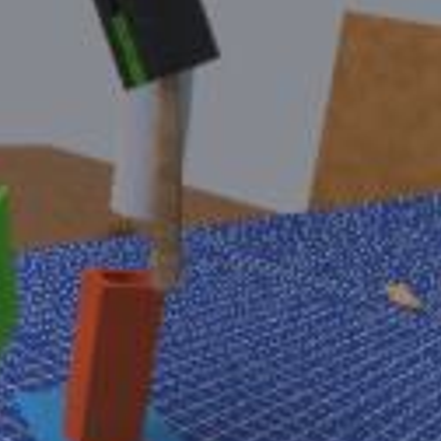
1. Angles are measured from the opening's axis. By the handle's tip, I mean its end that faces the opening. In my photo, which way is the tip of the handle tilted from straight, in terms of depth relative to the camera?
Toward the camera
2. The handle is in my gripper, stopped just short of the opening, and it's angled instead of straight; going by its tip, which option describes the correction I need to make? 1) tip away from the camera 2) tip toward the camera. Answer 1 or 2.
1
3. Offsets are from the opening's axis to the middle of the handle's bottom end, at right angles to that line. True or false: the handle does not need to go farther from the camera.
False
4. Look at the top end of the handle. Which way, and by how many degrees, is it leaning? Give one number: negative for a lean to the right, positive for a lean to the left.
+8°
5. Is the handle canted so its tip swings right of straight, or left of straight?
Right
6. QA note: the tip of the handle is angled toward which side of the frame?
Right
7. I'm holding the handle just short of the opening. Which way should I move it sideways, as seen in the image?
Left.
